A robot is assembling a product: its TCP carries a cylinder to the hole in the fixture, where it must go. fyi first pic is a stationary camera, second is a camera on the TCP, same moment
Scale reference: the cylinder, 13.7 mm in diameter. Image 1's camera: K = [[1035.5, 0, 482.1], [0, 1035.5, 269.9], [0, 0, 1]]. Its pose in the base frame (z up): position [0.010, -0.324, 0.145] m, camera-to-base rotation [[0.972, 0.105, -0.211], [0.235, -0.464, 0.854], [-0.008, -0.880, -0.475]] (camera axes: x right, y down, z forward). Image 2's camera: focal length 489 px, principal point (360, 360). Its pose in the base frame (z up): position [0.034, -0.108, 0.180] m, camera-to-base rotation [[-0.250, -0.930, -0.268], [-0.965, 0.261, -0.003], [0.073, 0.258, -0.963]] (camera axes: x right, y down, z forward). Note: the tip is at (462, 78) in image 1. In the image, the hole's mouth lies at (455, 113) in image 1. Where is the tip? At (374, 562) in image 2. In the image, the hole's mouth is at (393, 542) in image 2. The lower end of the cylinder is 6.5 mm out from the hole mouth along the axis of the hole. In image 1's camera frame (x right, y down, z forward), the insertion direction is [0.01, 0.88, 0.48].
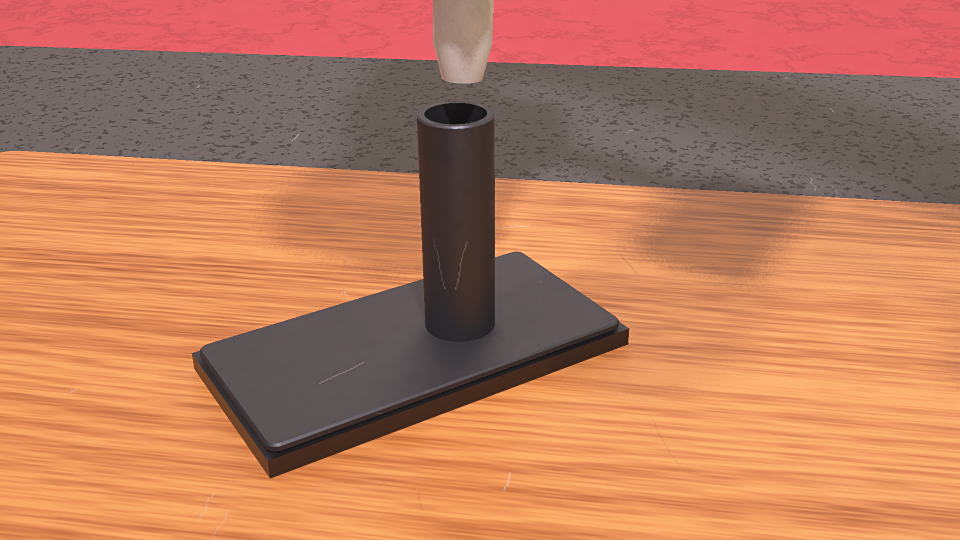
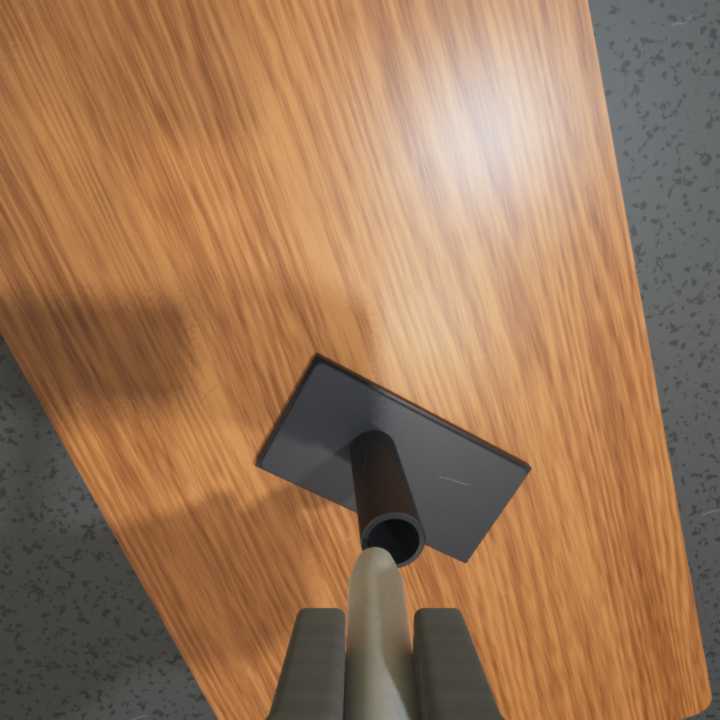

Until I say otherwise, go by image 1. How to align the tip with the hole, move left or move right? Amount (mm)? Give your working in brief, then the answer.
Tip at (462, 78), hole at (455, 113)
Gap along the axis ≈ 6.5 mm
Pushed straight in, it lands at (462, 104)
Its miss has a component of 7.3 px right
Scale that way ≈ 4.28 px/mm
Offset = 7.3 / 4.28 = 1.7 mm
So: Left, 1.7 mm

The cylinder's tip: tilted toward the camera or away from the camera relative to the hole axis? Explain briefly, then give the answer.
Tip at (462, 78)
10 mm back along its center line: (462, 35)
If it were straight, that would be at (461, 36)
The difference has a component of 0.8 px away from the camera
At about 1.21 px/mm, that's 0.8 / 1.21 = 0.7 mm
Its back end leans asin(0.7 / 10) = 4° that way, so its tip points toward the camera
So: Toward

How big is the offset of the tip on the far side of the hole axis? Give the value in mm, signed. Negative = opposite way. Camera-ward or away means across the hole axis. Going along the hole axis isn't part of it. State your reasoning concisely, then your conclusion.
Image 1: tip at (462, 78), hole at (455, 113)
Image 2: tip at (374, 562), hole at (393, 542)
Let g be the gap along the axis, d the offset away from image 1's camera, and s the offset to the right in image 1
s ≈ 1.7 mm
In image 1 it looks 8.0 mm out along the axis: 0.94 g + 0.34 d = 8.0
In image 2 it looks -6.0 mm across the axis (right is positive): -0.95 d - 0.3 s = -6.0
Solving: g = 6.4 mm, d = 5.8 mm
So: 5.8

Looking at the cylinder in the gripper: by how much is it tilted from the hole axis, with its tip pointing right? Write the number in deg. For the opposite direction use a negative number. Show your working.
Tip at (462, 78)
10 mm back along its center line: (462, 35)
If it were straight, that would be at (461, 36)
The difference has a component of 1.3 px right
At about 4.37 px/mm, that's 1.3 / 4.37 = 0.3 mm
Its back end leans asin(0.3 / 10) = 2° that way, so its tip points left
So: -2

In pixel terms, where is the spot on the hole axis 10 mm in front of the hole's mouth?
(454, 71)

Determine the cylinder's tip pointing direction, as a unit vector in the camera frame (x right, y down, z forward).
[-0.02, 0.91, 0.41]

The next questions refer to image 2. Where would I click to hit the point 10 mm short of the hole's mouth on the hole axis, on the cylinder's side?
(398, 566)

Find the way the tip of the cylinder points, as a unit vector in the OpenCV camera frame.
[0.00, -0.27, 0.96]

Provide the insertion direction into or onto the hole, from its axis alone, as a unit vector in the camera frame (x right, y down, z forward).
[-0.07, -0.26, 0.96]

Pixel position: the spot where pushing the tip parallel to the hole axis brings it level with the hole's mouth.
(372, 547)
